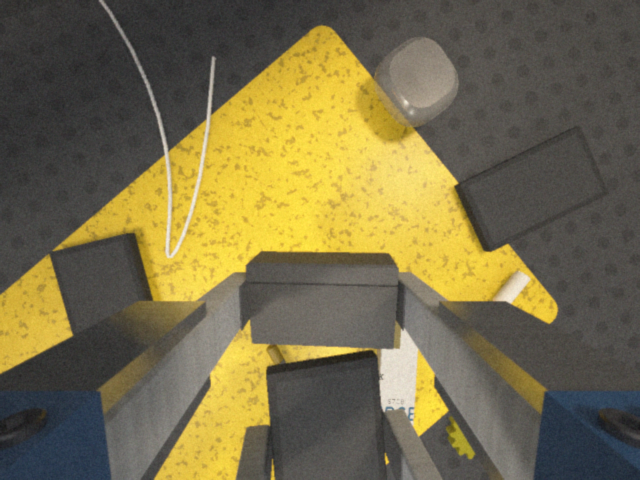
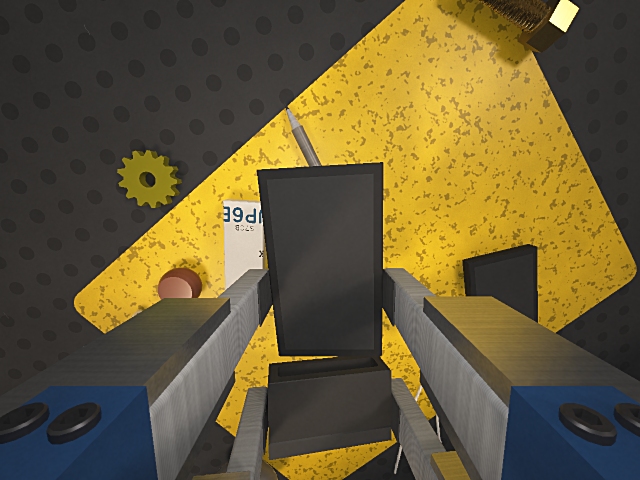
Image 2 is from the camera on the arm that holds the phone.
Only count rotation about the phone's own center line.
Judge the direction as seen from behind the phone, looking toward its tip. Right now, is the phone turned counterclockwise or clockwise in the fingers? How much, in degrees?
clockwise, 3°
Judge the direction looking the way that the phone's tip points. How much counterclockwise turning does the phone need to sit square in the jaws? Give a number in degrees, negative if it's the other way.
3
